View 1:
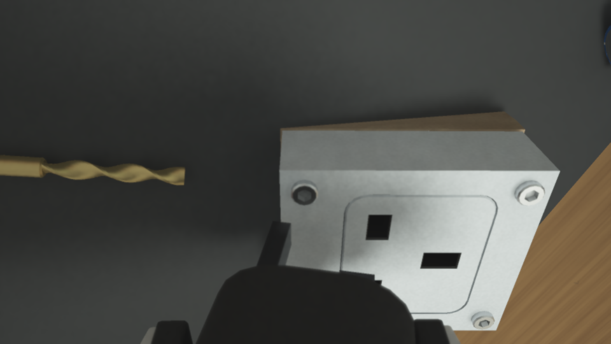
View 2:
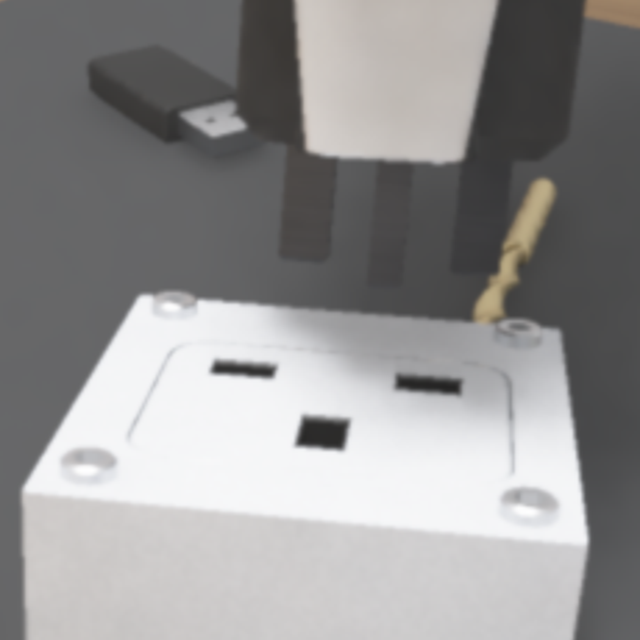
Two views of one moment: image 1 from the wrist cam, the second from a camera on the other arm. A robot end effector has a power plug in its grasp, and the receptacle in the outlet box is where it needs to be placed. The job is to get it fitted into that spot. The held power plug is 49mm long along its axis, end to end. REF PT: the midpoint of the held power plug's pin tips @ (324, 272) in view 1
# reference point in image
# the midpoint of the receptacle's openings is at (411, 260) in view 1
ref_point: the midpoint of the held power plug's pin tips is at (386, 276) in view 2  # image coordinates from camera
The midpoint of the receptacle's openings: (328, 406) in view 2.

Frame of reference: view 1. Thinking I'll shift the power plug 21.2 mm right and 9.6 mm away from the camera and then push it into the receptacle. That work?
Not yet. Tilt the power plug's rear end 10 deg right and 3 deg away from the camera, pivoting on its leading end. Then make that move, and push it straight in.
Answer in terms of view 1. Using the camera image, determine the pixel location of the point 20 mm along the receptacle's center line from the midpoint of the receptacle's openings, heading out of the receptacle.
(431, 327)
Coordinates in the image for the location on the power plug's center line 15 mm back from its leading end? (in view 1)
(314, 326)
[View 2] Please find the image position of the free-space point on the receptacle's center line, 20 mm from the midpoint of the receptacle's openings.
(340, 233)
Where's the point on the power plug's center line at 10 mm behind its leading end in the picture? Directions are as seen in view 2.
(394, 193)
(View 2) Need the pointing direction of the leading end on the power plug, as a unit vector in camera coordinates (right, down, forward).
[-0.07, 0.95, 0.30]
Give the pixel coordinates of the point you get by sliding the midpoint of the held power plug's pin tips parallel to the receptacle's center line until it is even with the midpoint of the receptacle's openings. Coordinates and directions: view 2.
(380, 341)
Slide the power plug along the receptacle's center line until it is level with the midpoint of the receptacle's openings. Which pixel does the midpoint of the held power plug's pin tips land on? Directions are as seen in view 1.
(322, 247)
